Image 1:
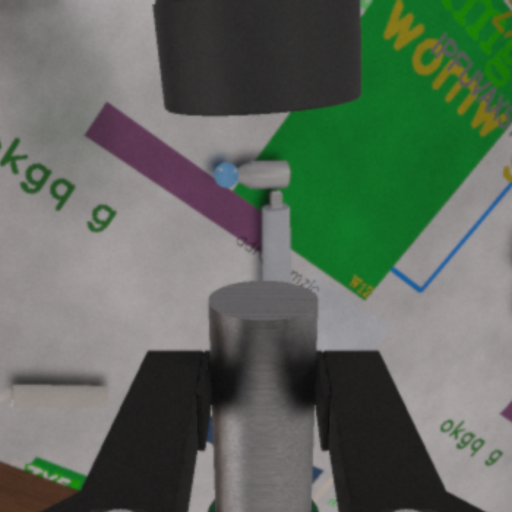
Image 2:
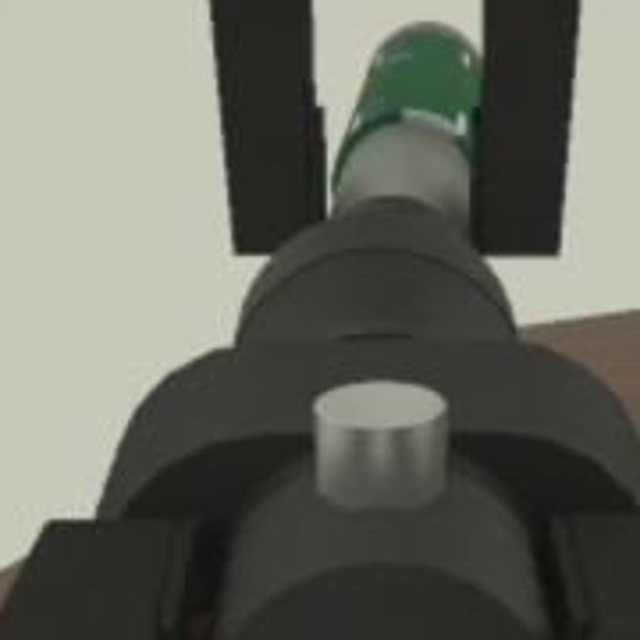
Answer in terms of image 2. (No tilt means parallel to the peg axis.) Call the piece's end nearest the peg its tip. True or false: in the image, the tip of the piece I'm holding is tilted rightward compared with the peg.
False
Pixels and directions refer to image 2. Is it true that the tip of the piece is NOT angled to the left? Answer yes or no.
no
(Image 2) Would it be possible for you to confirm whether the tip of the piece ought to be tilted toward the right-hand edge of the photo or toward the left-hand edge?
It ought to be tilted toward the right-hand edge.
